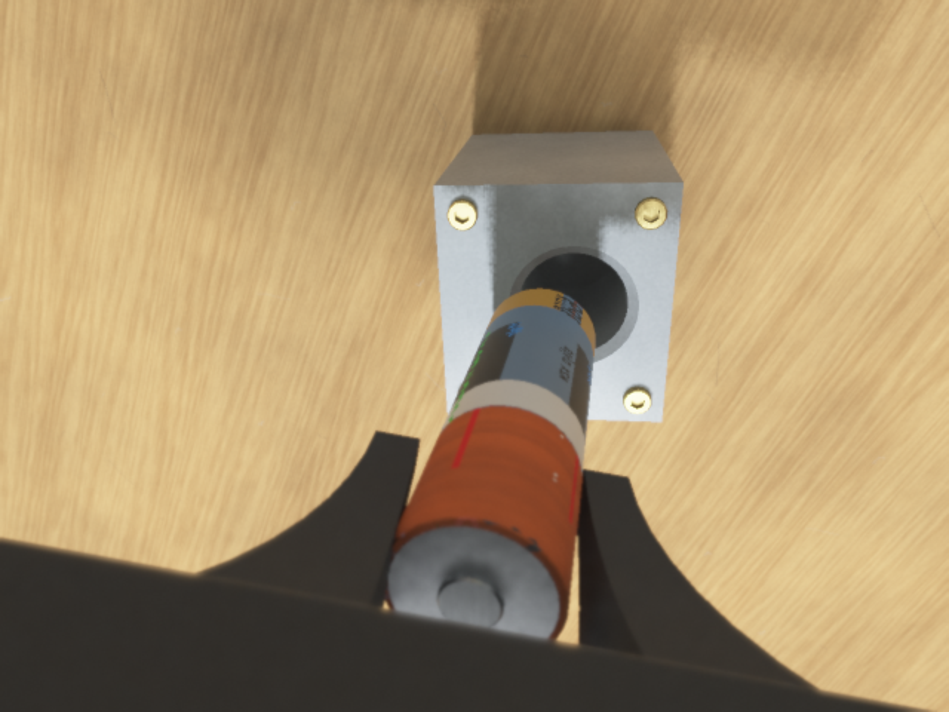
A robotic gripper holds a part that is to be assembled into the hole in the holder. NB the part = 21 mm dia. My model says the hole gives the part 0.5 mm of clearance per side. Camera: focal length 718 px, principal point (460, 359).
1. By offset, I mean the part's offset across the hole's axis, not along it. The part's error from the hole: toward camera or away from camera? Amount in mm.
Away from camera, 4 mm.
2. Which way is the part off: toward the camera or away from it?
Away from the camera, 4 mm.
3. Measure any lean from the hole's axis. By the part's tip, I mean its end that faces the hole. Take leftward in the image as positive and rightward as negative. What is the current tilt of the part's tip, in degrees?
-4°
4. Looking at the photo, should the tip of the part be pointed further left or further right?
It should be pointed further left.
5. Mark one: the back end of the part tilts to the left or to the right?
left
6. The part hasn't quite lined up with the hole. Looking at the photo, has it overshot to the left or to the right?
It has overshot to the left.
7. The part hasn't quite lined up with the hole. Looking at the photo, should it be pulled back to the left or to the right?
It should be pulled back to the right.
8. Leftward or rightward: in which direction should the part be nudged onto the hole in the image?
Rightward
